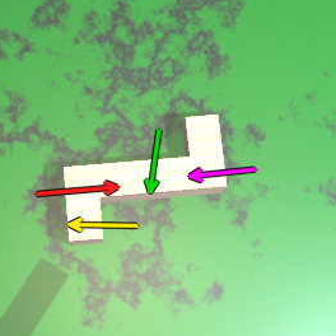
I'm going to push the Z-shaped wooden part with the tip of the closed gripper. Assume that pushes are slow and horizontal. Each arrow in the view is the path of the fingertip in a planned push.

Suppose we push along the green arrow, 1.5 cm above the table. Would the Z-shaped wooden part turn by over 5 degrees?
Yes
